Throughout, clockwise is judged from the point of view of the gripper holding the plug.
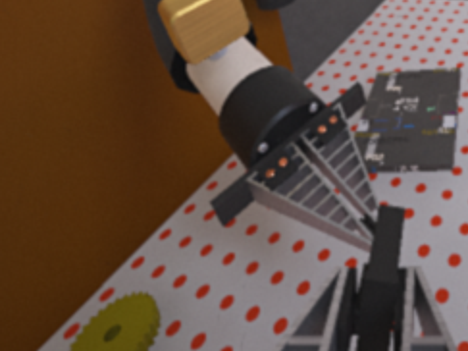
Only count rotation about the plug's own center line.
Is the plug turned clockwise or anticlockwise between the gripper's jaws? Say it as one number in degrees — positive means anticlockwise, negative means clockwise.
-7
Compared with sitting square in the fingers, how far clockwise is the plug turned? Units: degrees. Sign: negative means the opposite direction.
7
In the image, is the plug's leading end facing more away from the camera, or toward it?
away
